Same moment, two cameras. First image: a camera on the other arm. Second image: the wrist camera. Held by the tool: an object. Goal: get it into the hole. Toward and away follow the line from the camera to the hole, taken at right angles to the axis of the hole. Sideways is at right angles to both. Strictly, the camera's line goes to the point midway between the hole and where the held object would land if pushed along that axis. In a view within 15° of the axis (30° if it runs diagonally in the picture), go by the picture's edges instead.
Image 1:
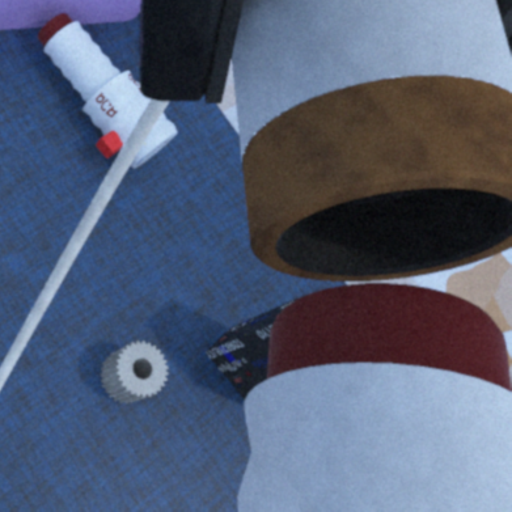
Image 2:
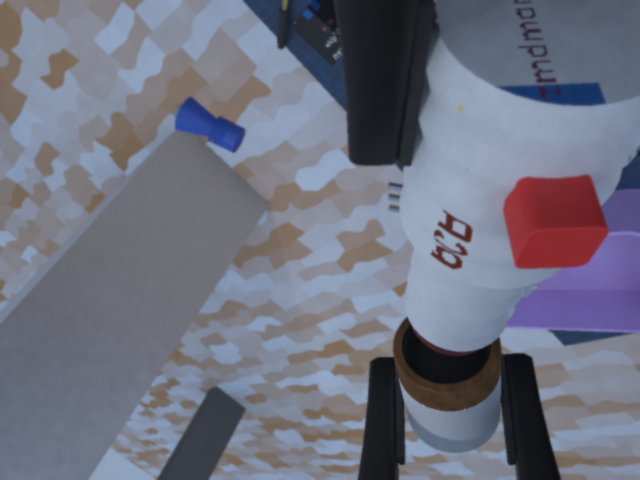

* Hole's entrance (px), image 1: (394, 237)
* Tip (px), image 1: (382, 335)
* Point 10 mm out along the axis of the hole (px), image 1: (415, 357)
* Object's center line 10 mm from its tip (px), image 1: (385, 457)
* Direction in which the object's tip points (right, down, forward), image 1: [0.18, -0.81, 0.56]
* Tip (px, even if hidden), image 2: (451, 317)
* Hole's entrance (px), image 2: (445, 344)
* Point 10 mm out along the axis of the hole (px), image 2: (442, 318)
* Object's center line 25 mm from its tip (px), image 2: (472, 258)
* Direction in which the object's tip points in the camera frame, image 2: [0.03, 0.53, 0.85]
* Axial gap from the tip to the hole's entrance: 7.7 mm
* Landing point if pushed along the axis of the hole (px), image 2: (453, 337)
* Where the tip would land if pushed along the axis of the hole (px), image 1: (367, 245)

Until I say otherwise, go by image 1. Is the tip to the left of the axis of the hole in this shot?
Yes

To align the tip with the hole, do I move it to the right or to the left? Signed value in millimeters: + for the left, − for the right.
-2.2

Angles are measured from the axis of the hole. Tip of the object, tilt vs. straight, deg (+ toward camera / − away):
-13°

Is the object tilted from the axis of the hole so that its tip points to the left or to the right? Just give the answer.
Right

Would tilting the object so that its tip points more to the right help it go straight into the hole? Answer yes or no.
no

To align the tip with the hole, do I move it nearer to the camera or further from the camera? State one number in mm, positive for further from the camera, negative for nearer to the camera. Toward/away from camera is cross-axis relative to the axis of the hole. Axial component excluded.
-1.0

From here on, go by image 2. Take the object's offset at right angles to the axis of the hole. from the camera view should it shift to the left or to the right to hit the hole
to the left

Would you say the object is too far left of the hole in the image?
No

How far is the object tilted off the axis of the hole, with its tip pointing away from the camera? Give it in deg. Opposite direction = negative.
10
